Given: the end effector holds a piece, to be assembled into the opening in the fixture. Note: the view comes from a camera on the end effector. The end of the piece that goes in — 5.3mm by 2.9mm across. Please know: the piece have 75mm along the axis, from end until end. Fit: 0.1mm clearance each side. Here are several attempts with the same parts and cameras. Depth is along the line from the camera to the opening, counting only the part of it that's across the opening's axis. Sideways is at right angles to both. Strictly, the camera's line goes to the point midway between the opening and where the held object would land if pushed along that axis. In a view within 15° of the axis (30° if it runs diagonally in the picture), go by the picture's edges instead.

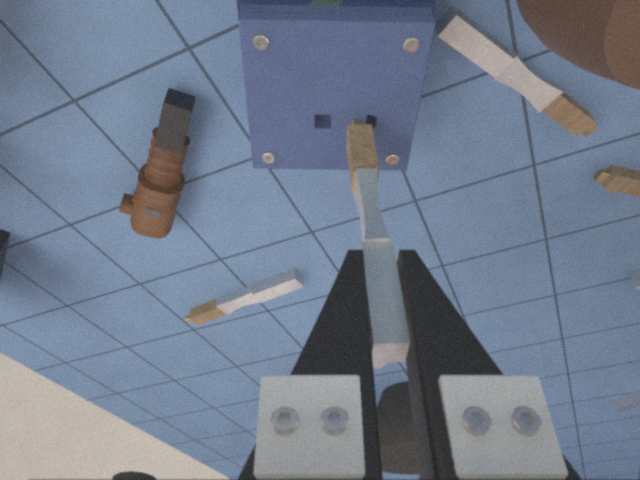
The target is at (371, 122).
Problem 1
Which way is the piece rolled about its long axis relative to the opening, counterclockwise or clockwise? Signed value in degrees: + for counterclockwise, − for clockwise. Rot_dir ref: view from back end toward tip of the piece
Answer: +1.0
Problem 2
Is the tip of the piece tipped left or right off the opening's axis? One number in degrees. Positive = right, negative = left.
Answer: -1.9
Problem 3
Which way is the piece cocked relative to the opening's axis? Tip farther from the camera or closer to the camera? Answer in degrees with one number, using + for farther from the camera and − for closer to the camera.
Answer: -1.5
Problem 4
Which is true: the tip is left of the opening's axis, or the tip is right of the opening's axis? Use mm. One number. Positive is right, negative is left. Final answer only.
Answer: -4
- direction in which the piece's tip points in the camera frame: [-0.04, -0.76, 0.65]

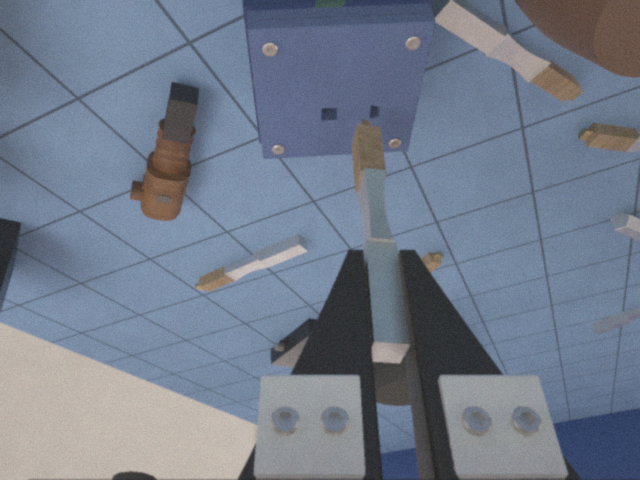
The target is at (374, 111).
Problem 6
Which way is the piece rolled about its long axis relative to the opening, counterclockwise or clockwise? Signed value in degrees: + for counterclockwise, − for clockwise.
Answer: -7.9
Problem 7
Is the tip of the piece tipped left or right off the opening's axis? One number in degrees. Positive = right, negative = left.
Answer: +2.9
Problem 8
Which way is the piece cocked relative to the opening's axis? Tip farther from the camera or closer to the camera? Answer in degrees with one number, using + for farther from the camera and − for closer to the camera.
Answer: +7.4
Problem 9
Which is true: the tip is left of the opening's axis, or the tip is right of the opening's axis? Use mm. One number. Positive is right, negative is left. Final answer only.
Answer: -4
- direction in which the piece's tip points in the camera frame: [0.00, -0.76, 0.65]

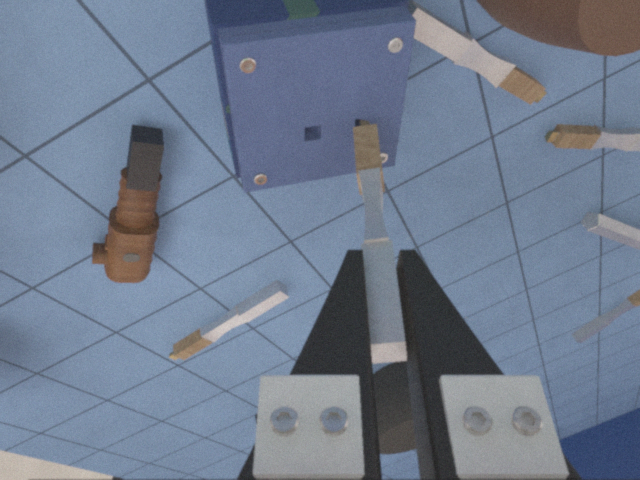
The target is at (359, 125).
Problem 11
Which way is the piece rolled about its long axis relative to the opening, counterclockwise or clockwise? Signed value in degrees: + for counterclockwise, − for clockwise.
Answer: +10.4
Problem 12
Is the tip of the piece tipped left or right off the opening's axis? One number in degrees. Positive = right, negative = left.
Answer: +13.3
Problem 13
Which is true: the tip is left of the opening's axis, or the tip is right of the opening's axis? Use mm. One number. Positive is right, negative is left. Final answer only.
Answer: +1
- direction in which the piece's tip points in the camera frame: [0.00, -0.76, 0.65]

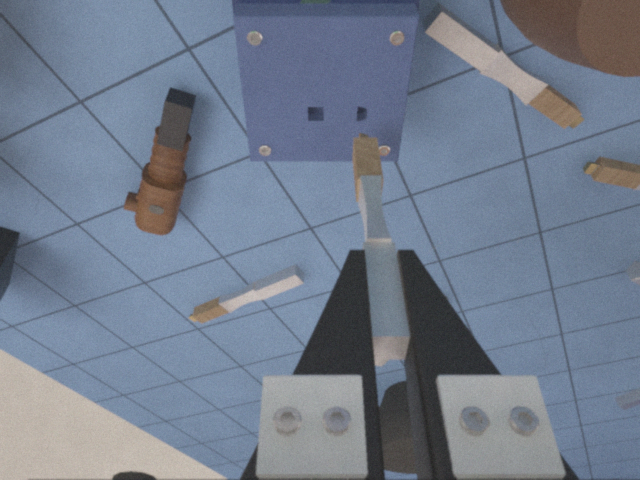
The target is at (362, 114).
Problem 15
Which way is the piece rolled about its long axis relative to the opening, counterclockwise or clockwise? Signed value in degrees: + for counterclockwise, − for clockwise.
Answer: 0.0
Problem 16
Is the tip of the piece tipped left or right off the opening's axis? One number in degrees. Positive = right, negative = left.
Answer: -0.5
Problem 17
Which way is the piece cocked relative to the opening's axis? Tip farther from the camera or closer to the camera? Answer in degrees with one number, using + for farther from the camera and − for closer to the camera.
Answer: +2.9
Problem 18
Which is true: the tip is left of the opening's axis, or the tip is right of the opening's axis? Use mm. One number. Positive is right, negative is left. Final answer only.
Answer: 0
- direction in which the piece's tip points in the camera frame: [0.00, -0.69, 0.72]

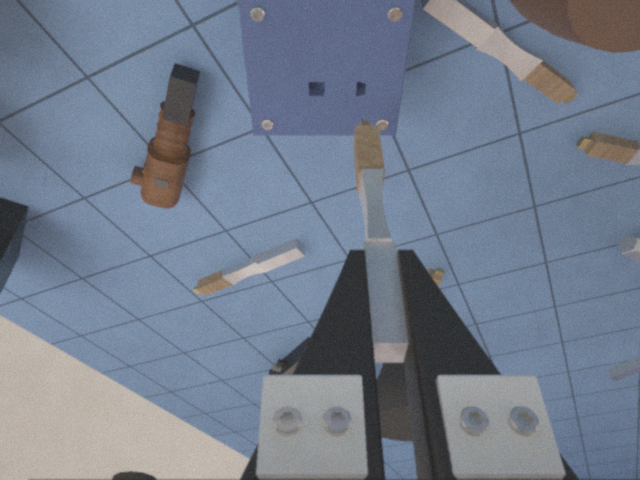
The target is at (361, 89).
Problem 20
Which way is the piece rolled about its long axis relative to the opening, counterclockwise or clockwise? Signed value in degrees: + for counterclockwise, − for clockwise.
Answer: 0.0
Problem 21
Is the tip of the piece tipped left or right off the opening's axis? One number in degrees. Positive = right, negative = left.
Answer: 0.0
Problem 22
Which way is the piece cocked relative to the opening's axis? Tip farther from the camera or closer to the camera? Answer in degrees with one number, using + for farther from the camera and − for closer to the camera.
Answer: 0.0
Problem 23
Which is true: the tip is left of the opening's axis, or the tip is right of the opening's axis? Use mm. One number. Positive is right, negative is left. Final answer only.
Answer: 0
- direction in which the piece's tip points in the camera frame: [0.00, -0.76, 0.65]
